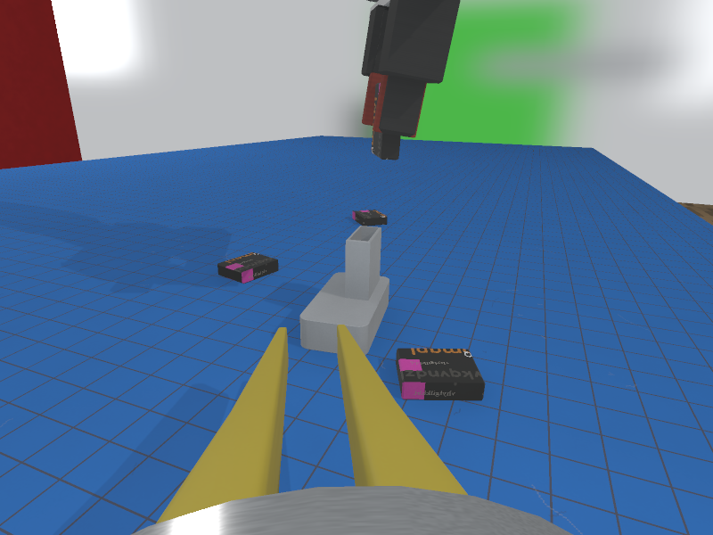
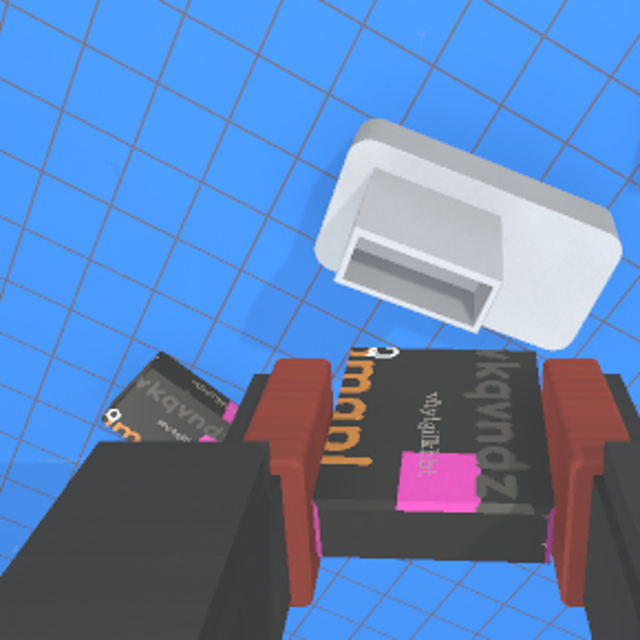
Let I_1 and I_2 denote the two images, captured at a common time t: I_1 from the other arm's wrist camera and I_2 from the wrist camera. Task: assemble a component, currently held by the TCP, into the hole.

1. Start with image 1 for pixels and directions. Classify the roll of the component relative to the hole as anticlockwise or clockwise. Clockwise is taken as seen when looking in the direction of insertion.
Anticlockwise

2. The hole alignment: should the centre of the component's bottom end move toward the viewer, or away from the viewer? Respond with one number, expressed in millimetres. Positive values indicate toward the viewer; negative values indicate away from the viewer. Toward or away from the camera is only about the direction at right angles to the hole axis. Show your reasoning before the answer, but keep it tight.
Image 1: leading end at (384, 156), hole at (364, 233)
Image 2: leading end at (443, 371), hole at (417, 283)
Let g be the gap along the axis, d the offset away from image 1's camera, and s the offset to the right in image 1
s ≈ 9.0 mm
In image 1 it looks 39.3 mm out along the axis: 0.96 g + 0.27 d - 0.01 s = 39.3
In image 2 it looks 5.9 mm across the axis (right is positive): -1.0 d + 0.03 s = 5.9
Solving: g = 42.6 mm, d = -5.6 mm
Answer: -5.6
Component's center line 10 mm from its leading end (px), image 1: (385, 136)
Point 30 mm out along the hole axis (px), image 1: (366, 179)
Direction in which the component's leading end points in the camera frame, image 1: [-0.06, 0.93, 0.35]
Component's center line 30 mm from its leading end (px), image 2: (434, 507)
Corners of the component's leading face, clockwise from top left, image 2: (357, 348), (530, 352), (527, 393), (359, 389)
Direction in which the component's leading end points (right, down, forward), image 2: [0.04, -0.47, 0.88]
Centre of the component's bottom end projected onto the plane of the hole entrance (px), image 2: (453, 248)
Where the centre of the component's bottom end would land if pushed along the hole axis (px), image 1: (380, 236)
